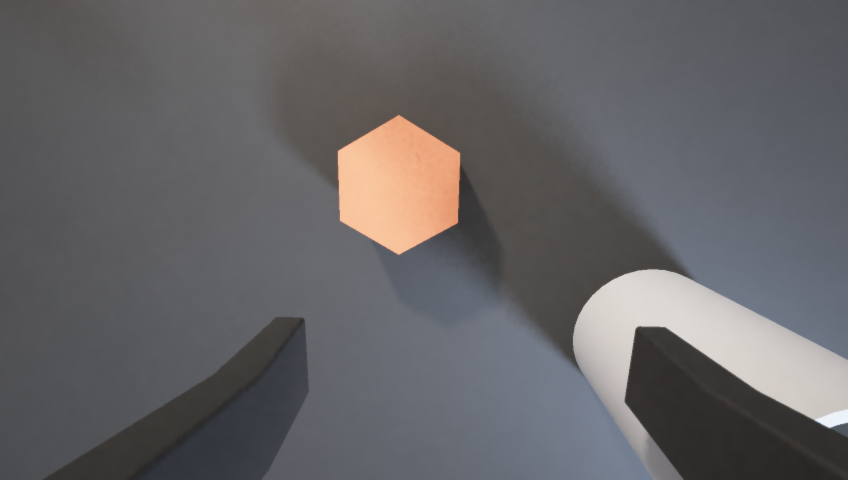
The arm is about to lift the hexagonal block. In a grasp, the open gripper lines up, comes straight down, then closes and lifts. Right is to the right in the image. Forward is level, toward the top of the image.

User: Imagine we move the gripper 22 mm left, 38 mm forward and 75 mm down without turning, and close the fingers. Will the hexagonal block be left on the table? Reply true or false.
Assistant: false

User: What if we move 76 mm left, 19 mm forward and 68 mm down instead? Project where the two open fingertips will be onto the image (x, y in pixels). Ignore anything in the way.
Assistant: (172, 229) and (368, 234)

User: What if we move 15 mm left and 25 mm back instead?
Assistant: (259, 440) and (562, 449)

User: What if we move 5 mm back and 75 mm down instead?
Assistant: (360, 280) and (545, 285)

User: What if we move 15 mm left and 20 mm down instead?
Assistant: (278, 322) and (547, 329)
